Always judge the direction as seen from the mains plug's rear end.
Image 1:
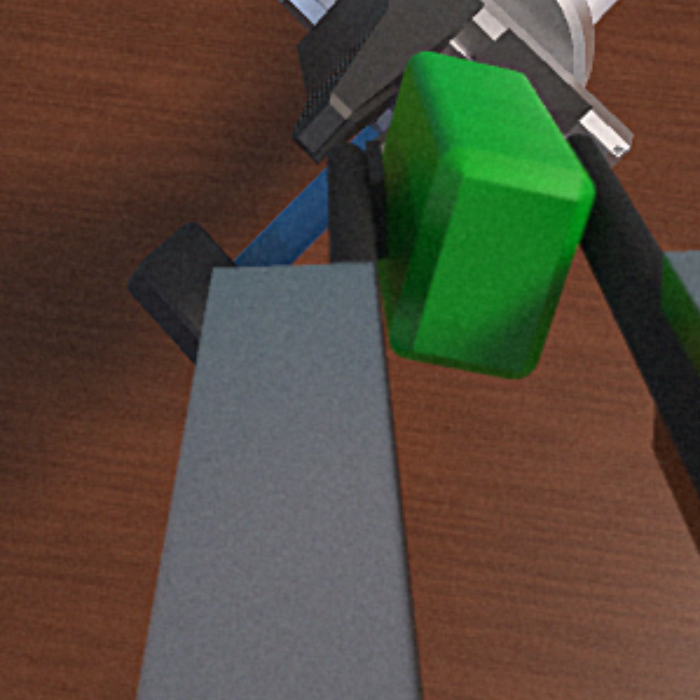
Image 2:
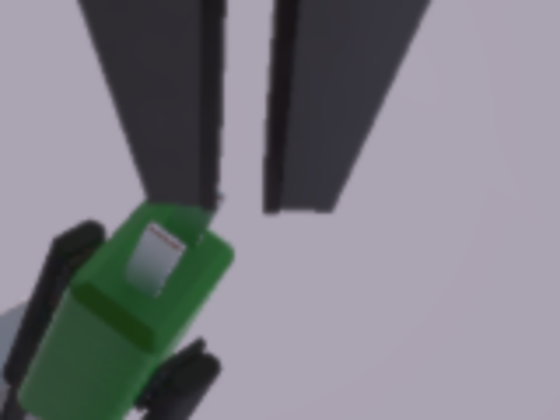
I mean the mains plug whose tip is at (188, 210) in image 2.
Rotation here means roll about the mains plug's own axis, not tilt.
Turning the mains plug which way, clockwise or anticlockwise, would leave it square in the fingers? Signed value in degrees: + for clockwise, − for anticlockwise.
-16
